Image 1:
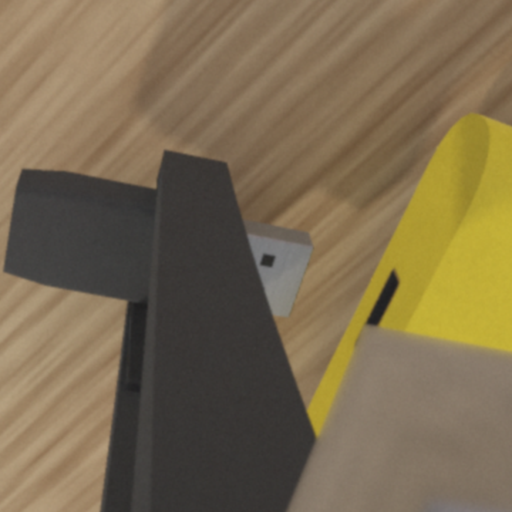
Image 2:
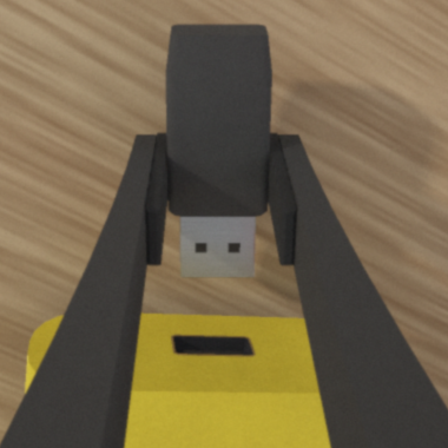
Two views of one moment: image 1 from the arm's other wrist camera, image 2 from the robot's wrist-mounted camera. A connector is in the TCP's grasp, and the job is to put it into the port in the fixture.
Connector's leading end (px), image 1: (299, 275)
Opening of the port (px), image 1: (376, 315)
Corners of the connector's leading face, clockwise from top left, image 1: (309, 231), (315, 247), (289, 318), (285, 301)
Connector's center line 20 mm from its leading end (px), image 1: (161, 249)
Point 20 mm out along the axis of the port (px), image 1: (240, 265)
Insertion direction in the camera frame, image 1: [0.94, 0.35, 0.03]
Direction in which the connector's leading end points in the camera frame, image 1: [0.98, 0.19, 0.10]
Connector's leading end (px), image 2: (217, 270)
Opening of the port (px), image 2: (212, 345)
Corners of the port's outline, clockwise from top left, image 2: (172, 335), (247, 337), (254, 355), (175, 354)
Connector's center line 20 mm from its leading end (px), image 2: (217, 160)
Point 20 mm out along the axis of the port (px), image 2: (227, 229)
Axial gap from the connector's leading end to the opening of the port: 11.1 mm
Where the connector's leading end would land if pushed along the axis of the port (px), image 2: (209, 331)
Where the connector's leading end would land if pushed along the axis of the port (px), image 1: (372, 302)
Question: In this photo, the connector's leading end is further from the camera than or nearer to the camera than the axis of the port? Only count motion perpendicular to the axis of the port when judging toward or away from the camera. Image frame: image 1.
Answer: Further
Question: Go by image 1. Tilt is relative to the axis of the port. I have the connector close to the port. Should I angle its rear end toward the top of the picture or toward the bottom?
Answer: Top
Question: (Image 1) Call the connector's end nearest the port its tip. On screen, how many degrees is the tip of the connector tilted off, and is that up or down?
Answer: 9°, up
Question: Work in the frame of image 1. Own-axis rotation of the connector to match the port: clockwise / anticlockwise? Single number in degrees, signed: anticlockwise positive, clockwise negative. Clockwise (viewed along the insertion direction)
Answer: 7
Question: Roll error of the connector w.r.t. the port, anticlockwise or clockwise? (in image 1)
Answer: Clockwise
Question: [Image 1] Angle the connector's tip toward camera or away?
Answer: toward
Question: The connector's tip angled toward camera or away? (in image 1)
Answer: away
